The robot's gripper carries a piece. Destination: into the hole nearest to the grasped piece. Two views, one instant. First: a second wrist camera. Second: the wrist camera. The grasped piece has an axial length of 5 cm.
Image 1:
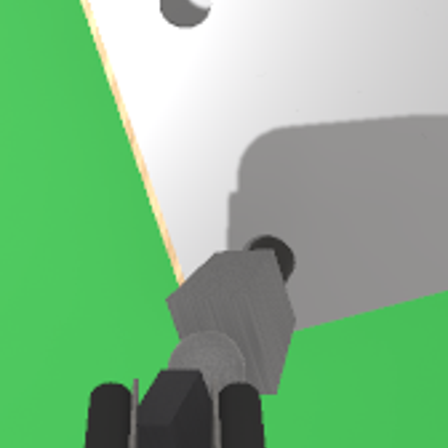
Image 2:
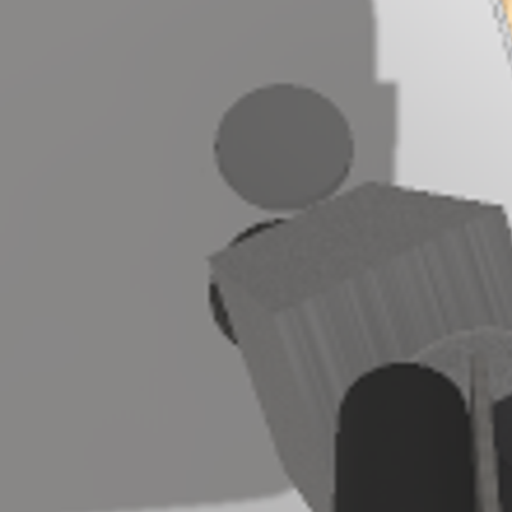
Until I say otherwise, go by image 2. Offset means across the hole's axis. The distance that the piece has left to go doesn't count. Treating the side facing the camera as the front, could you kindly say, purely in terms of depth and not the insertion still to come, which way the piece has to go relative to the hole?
Toward the front

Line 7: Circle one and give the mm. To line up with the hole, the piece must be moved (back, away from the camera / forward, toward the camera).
Forward, toward the camera, 5.2 mm

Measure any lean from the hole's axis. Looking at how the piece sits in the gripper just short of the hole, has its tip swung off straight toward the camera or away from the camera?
Its tip has swung 11° away from the camera.

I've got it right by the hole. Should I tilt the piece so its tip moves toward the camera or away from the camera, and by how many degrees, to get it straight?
Tip toward the camera, 11°

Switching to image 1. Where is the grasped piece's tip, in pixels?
(272, 256)

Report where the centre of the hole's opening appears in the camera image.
(265, 256)

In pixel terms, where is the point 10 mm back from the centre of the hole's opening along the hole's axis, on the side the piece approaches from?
(269, 283)

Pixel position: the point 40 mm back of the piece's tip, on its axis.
(185, 409)

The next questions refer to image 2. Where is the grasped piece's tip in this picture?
(272, 285)

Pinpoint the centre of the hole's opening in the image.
(284, 148)

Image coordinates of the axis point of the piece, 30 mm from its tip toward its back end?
(477, 437)

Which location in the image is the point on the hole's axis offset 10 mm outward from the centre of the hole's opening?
(278, 211)

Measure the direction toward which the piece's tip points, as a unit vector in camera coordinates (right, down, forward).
[-0.39, -0.15, 0.91]

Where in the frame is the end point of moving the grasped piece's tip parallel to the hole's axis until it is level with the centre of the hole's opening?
(278, 222)

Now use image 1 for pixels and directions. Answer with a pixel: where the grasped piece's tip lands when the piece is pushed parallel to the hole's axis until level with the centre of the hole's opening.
(268, 231)

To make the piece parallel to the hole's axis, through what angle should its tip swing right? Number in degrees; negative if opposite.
-24

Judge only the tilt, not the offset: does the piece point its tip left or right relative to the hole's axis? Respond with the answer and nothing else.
right
